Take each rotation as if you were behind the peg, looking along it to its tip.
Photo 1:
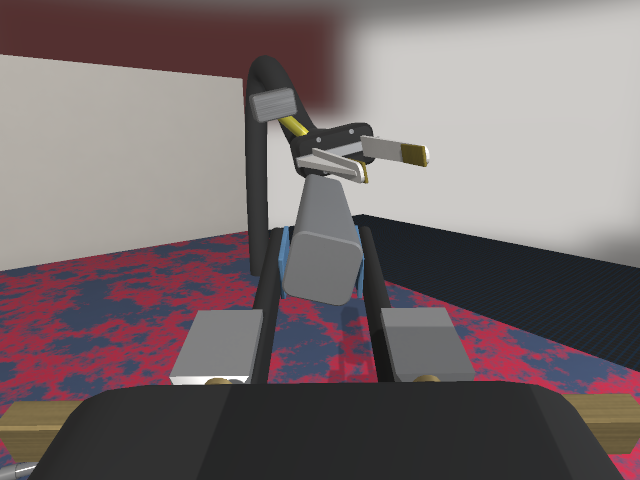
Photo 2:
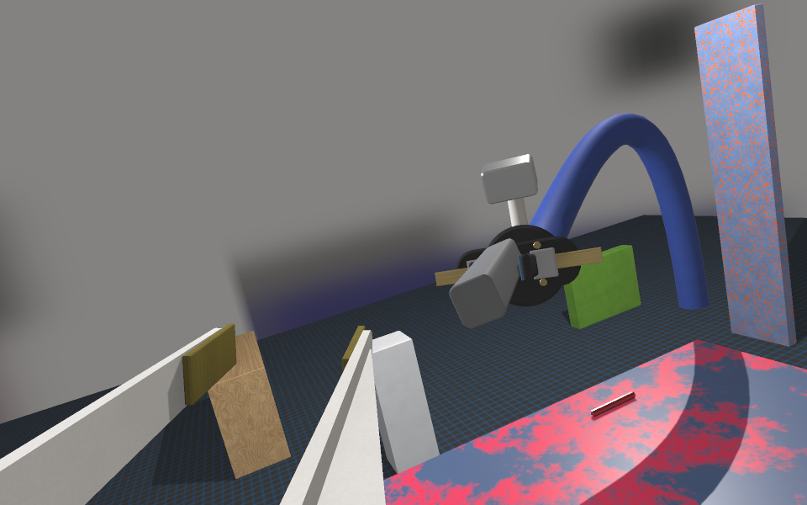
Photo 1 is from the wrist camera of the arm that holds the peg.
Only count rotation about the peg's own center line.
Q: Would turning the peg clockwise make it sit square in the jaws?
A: No
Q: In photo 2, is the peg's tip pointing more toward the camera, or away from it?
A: Toward
